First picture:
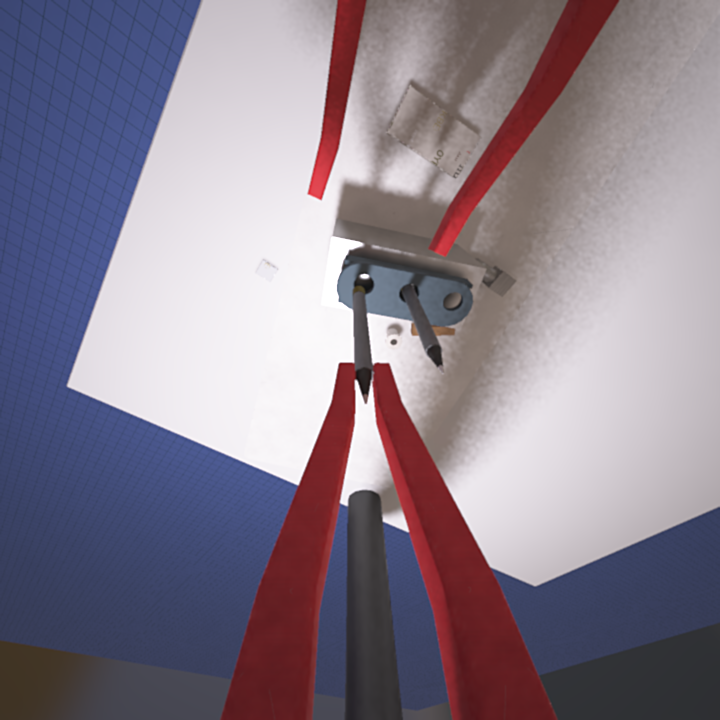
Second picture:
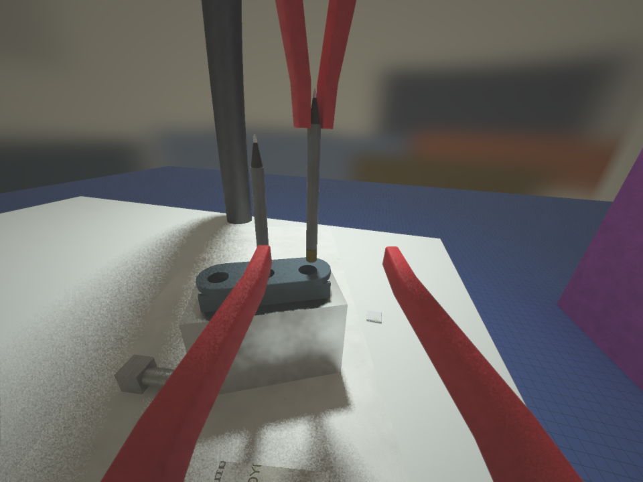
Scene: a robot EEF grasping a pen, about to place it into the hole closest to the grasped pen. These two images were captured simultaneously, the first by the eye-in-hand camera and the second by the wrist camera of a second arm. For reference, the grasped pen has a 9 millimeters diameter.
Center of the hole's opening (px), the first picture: (363, 285)
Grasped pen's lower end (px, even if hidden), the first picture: (358, 291)
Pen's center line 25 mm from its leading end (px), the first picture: (359, 305)
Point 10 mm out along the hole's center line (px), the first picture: (364, 289)
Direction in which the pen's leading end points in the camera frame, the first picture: [-0.02, -0.54, 0.84]
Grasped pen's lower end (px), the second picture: (311, 260)
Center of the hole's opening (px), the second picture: (307, 269)
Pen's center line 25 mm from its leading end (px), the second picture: (311, 233)
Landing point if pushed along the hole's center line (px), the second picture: (311, 267)
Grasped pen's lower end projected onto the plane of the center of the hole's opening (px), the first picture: (358, 288)
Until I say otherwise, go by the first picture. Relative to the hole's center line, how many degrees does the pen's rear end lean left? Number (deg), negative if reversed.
0
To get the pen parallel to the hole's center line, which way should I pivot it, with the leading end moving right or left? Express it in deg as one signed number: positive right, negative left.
0
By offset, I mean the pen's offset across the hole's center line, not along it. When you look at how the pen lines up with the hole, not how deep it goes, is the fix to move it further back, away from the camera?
No
